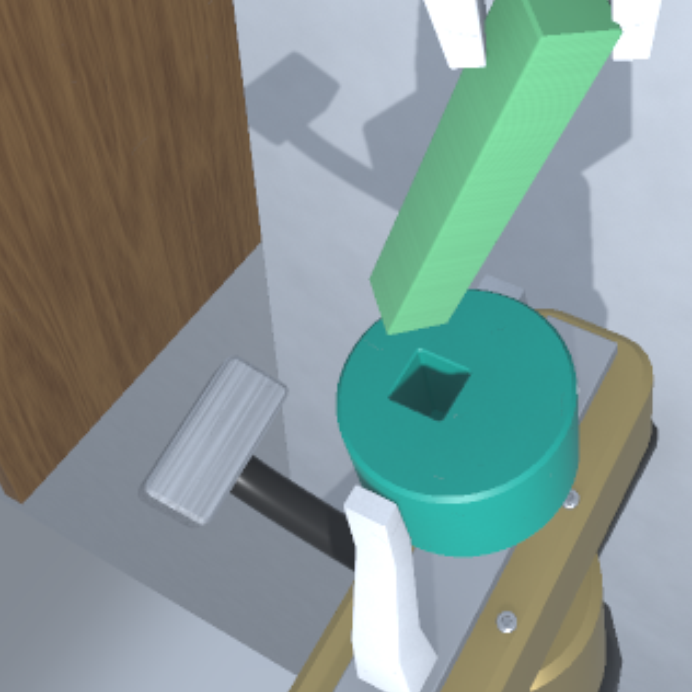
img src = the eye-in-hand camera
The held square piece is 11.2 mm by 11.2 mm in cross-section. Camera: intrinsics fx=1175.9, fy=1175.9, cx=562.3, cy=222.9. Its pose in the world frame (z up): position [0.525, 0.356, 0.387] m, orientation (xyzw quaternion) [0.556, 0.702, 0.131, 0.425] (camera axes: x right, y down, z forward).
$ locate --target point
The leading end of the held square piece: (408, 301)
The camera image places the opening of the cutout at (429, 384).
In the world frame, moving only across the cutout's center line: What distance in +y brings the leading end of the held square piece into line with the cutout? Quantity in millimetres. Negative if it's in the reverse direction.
0.0
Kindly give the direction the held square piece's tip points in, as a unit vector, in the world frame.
[0.93, -0.36, -0.01]
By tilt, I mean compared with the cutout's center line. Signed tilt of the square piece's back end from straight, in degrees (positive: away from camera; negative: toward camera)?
-11°
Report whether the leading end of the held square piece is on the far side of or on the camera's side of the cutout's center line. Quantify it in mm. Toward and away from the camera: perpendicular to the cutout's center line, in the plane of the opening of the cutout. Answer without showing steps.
camera's side, 0.1 mm
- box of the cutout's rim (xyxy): [388, 349, 470, 420]
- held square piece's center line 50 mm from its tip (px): (490, 143)
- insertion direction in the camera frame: [0.03, 0.59, 0.80]
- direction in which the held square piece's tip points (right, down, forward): [-0.34, 0.49, 0.80]
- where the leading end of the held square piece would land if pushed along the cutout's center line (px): (429, 384)
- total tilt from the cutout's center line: 22°
